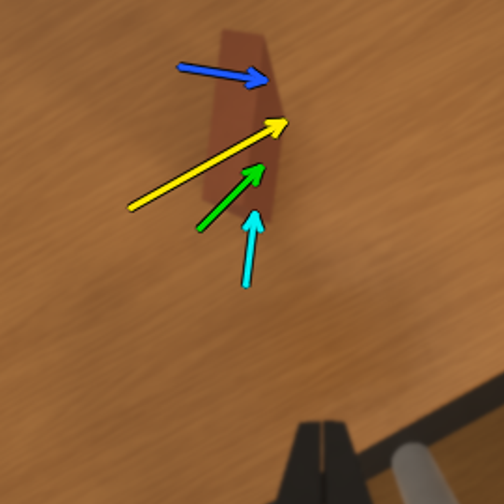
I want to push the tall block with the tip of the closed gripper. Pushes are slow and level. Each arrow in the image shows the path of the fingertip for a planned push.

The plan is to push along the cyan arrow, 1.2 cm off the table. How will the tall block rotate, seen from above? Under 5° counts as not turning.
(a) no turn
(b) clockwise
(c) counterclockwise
a
